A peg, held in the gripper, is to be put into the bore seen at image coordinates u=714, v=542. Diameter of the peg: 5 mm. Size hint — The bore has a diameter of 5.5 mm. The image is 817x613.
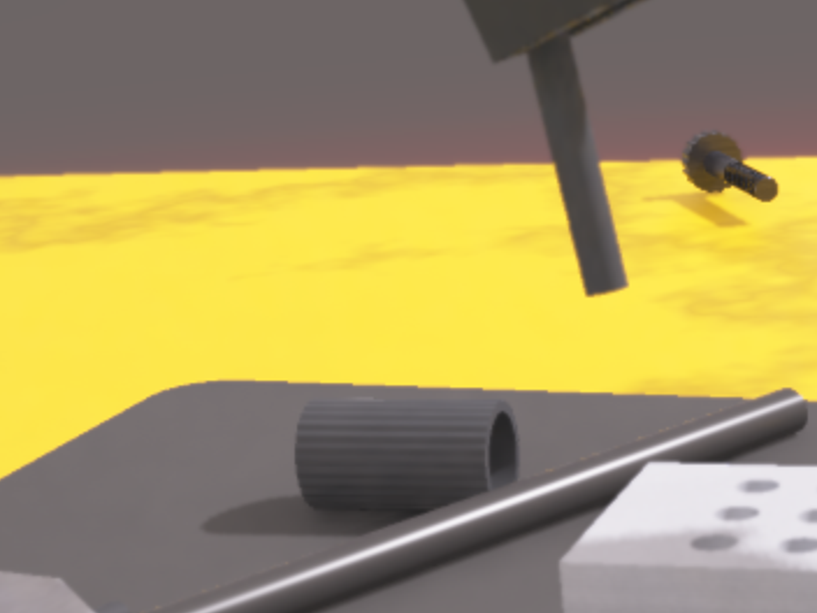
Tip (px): (607, 291)
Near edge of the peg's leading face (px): (606, 294)
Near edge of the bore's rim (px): (715, 550)
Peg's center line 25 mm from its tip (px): (552, 64)
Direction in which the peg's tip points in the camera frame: [0.21, 0.94, 0.27]
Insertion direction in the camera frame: [0.05, 0.93, 0.37]
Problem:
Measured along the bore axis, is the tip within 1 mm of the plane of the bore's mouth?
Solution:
No
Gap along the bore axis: 28 mm
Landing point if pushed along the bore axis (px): (626, 531)
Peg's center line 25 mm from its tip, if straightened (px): (588, 62)
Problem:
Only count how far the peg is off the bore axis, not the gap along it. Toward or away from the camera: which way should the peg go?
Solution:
Toward the camera
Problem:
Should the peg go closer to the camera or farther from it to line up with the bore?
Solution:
Closer
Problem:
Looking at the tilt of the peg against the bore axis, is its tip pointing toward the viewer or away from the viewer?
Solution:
Toward
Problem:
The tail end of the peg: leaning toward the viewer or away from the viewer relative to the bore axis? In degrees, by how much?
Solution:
Away, 6°
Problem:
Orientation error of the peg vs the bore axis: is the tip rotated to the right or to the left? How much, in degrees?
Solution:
Right, 9°
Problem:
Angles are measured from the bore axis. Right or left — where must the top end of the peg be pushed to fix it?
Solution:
It must be pushed to the right.
